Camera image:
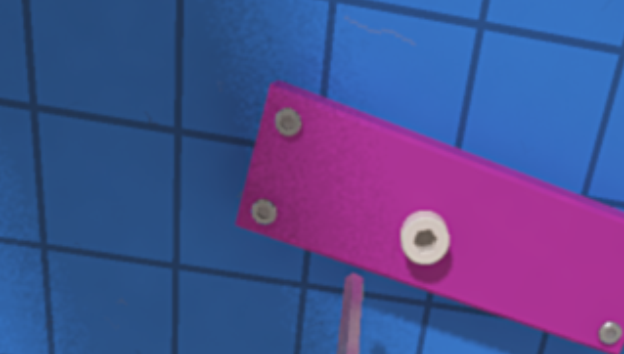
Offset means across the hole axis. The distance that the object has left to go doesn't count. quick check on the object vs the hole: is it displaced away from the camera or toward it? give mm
away from the camera, 8.3 mm
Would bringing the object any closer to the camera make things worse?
No
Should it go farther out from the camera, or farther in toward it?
Farther in toward the camera, 8.3 mm.
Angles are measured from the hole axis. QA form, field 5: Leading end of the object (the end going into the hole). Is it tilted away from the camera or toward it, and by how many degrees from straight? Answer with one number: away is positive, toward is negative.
-3°
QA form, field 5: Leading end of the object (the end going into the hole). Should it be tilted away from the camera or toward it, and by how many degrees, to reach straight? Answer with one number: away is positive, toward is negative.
3°
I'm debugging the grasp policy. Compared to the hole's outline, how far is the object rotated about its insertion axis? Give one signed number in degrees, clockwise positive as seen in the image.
-20°
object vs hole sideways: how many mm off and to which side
15.4 mm, left
